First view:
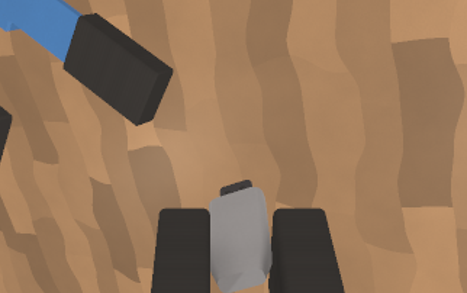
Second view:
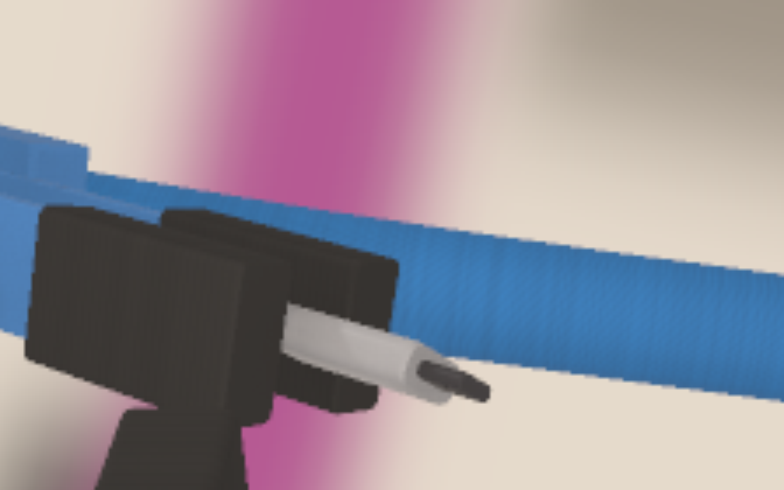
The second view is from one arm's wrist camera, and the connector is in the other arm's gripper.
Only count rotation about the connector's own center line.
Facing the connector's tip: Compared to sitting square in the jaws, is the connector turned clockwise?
Yes
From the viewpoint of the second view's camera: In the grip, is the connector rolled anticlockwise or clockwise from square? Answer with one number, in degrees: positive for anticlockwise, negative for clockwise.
-20.3
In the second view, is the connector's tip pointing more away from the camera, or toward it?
Toward
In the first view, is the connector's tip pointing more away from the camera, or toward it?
Away
